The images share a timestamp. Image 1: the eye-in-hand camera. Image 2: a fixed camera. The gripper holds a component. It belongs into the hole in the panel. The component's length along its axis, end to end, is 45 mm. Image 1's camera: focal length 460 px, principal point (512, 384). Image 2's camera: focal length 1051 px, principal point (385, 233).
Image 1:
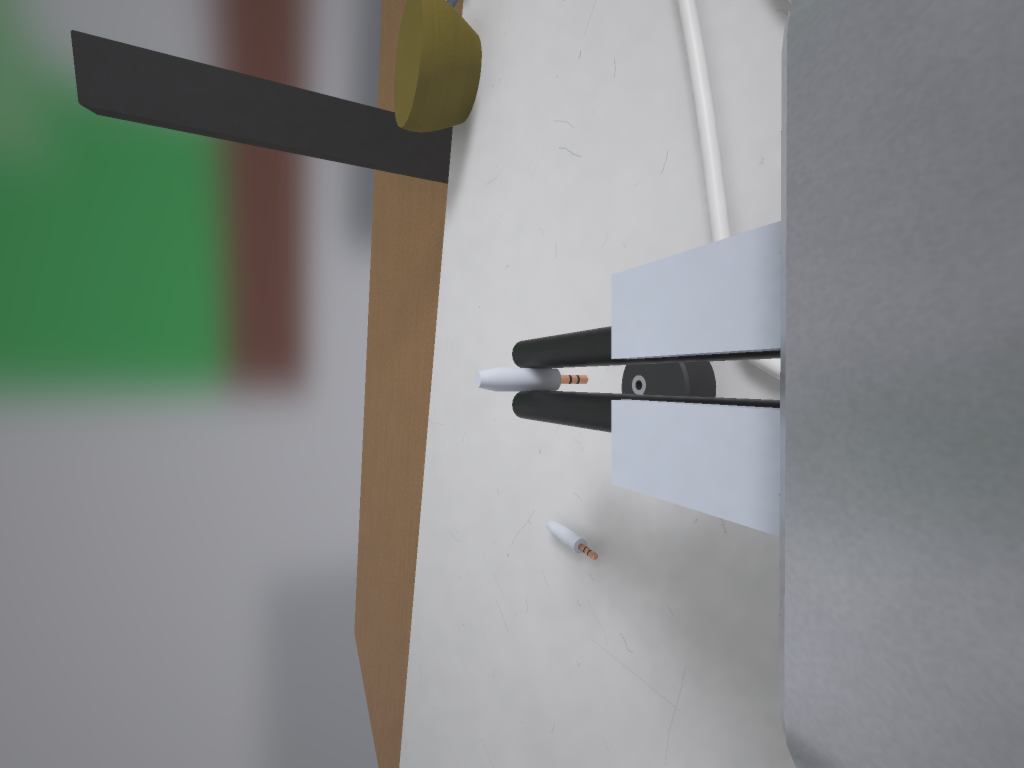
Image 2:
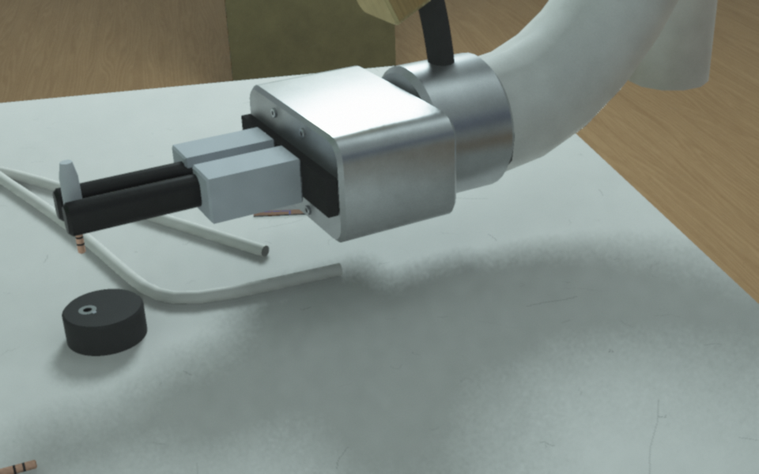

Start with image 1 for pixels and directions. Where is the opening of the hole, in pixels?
(638, 385)
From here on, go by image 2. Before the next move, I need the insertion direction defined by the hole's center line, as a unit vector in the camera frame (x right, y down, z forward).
[0.03, 0.90, 0.44]
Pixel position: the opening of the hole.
(87, 309)
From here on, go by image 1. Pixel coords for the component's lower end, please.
(586, 379)
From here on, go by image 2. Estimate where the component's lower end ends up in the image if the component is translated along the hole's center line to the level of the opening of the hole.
(91, 306)
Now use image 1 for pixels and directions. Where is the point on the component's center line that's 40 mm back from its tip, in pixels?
(490, 379)
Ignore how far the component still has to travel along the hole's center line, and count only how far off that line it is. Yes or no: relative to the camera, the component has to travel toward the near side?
No
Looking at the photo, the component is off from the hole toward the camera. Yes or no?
Yes
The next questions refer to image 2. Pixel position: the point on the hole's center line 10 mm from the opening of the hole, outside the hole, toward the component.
(84, 291)
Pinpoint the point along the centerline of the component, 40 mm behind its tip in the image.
(67, 172)
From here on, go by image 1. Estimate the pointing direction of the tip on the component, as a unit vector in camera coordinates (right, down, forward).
[0.89, -0.01, 0.45]
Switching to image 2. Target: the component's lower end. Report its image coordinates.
(82, 252)
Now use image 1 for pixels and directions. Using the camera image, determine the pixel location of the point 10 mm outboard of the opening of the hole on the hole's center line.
(619, 385)
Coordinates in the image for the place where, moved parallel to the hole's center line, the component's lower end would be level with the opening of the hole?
(643, 379)
